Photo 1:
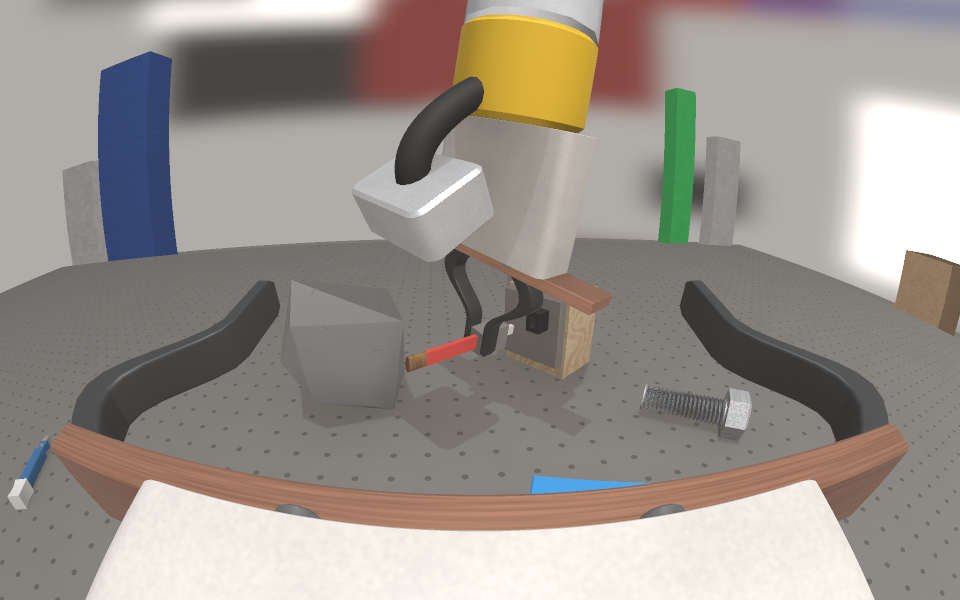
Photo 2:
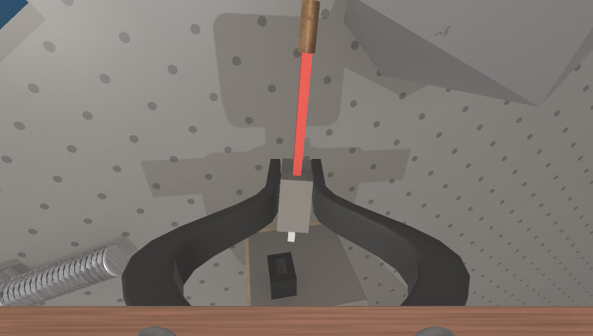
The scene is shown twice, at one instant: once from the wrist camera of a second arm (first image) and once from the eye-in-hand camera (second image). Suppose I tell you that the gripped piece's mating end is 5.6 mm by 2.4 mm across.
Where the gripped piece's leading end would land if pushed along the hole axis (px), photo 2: (291,262)
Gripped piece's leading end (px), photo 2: (291,236)
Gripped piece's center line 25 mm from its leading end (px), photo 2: (295,179)
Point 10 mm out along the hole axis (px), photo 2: (280,248)
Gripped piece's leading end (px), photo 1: (512,328)
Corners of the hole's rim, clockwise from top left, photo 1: (530,317), (534,318), (534,328), (530,326)
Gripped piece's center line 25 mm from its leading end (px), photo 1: (480,339)
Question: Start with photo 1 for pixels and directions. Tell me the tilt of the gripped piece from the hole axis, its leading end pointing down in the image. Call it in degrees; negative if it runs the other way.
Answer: 2.2
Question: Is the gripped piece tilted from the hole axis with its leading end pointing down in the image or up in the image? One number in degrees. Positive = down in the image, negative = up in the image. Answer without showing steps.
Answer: 2.2
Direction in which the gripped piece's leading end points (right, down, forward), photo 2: [-0.07, 0.87, 0.49]
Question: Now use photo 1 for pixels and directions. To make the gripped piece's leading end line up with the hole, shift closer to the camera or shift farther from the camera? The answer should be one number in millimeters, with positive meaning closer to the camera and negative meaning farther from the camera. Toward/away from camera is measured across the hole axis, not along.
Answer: 4.3
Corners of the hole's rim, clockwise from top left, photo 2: (276,260), (283,259), (286,272), (278,273)
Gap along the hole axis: 14.4 mm
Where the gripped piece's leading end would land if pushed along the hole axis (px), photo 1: (526,322)
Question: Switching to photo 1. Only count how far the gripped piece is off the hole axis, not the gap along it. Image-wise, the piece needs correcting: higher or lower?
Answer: Lower
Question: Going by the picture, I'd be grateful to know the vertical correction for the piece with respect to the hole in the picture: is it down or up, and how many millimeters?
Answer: Down, 1.4 mm
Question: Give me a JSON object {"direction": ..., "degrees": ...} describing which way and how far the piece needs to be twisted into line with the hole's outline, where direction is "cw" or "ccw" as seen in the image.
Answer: {"direction": "ccw", "degrees": 10.8}
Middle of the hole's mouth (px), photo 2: (281,266)
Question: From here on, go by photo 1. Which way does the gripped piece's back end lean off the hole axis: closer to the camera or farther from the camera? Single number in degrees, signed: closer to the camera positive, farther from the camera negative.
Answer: -3.6
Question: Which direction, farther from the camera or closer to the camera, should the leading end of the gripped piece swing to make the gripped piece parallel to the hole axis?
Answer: Farther
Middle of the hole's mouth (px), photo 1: (532,322)
